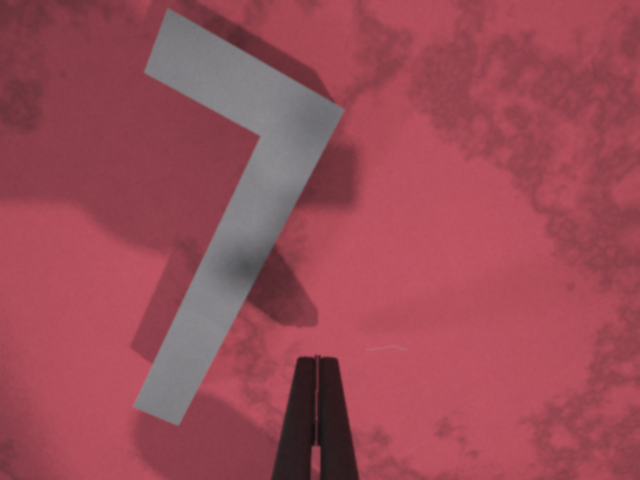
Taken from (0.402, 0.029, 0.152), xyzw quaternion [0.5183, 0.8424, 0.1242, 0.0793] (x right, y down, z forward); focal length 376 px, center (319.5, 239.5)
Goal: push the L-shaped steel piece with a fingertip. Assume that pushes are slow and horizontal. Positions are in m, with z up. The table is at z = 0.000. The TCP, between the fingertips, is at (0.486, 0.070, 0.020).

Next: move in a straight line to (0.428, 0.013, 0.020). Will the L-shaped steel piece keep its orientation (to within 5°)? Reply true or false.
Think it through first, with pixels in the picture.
The push goes from (317, 364) to (245, 173).
In the picture, it goes mostly up.
The center of mass is at (231, 227). Projected to the push's height, it's at (227, 233).
The push's line passes right of the center of mass.
Pushing up, right of the center of mass, turns it counterclockwise.
Answer: false

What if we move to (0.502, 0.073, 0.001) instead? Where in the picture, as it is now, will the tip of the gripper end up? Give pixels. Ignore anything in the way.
(309, 368)

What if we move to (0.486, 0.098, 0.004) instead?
(373, 366)

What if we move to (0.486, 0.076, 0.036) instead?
(332, 397)

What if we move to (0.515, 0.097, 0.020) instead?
(342, 439)
